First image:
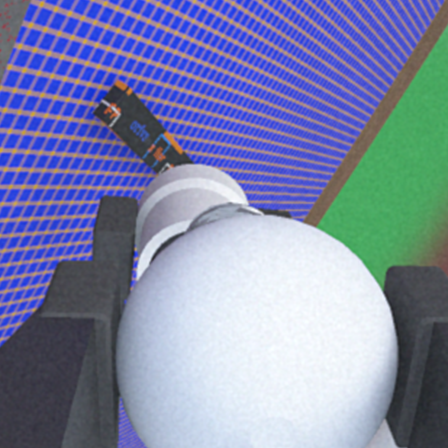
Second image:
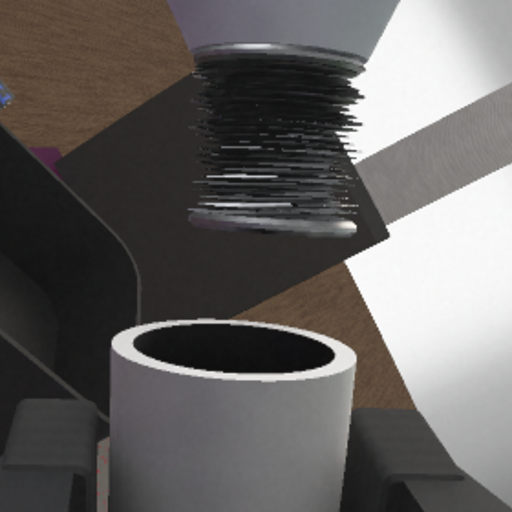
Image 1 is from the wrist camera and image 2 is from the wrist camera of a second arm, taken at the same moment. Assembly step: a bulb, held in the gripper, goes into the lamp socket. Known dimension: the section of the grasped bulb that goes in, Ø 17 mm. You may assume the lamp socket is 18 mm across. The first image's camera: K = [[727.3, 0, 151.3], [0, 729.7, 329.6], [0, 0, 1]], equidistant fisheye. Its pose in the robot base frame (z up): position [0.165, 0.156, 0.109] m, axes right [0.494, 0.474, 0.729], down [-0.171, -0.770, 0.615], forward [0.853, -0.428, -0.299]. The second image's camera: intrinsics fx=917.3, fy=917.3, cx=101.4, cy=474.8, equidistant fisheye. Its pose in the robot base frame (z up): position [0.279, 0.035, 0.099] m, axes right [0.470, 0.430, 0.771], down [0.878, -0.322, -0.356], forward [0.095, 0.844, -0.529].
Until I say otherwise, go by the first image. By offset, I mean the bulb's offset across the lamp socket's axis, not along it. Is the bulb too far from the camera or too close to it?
Too close to the camera, by 8.4 mm.
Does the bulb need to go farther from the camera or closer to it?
Farther from the camera, by 8.4 mm.
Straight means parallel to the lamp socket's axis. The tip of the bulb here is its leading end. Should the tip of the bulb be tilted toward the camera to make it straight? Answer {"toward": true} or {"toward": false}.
{"toward": true}
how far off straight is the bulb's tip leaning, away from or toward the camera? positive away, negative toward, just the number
+3°
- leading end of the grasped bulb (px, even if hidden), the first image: [230, 250]
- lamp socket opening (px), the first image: [197, 276]
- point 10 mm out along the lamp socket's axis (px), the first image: [198, 301]
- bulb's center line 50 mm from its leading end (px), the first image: [269, 417]
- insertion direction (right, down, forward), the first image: [0.03, -0.49, 0.87]
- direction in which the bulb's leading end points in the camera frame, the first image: [0.02, -0.44, 0.90]
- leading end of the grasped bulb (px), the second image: [272, 229]
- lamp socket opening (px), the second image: [234, 346]
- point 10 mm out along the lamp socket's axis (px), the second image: [240, 234]
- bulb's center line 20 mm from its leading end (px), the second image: [279, 25]
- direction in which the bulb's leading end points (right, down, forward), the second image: [-0.02, 0.95, 0.33]
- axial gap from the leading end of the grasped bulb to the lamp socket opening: 9.5 mm
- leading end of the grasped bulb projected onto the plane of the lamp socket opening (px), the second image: [266, 324]
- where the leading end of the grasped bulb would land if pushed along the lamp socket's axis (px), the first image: [227, 229]
